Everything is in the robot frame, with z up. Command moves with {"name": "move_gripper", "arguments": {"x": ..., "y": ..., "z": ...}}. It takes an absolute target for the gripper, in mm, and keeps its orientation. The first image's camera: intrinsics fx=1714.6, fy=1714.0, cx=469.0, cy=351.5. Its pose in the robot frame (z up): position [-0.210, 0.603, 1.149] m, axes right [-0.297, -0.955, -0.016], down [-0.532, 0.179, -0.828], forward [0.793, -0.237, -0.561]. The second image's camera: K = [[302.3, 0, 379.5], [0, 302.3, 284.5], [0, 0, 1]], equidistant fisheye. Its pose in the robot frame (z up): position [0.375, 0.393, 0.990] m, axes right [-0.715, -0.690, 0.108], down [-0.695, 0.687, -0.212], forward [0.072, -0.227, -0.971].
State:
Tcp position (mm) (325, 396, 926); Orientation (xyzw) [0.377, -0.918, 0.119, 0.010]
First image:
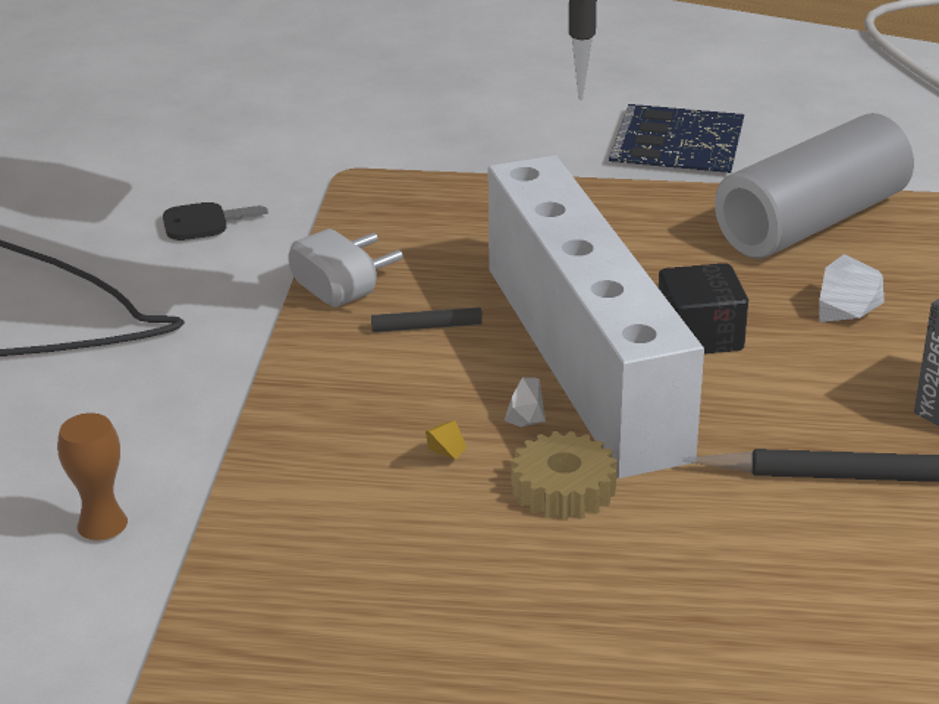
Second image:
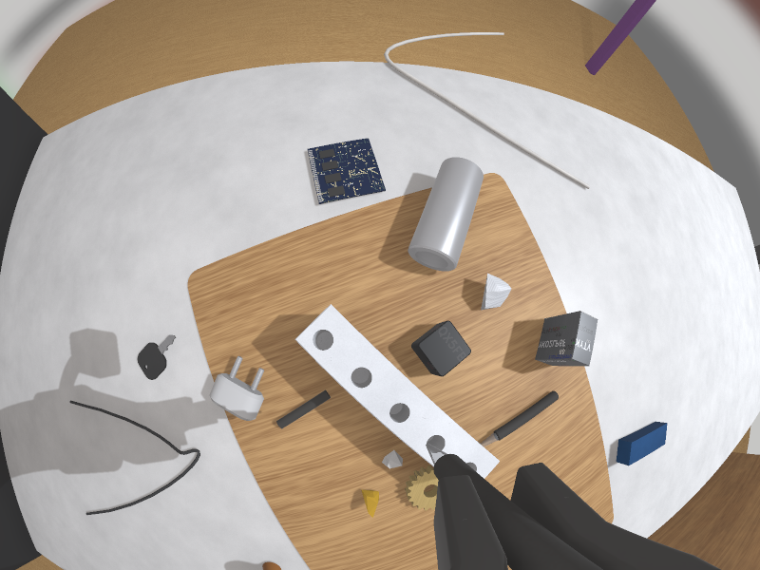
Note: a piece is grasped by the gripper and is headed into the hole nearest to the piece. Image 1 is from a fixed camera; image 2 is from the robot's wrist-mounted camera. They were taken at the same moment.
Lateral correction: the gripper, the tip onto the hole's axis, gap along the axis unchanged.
{"name": "move_gripper", "arguments": {"x": 326, "y": 396, "z": 926}}
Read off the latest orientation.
[0.377, -0.918, 0.119, 0.010]
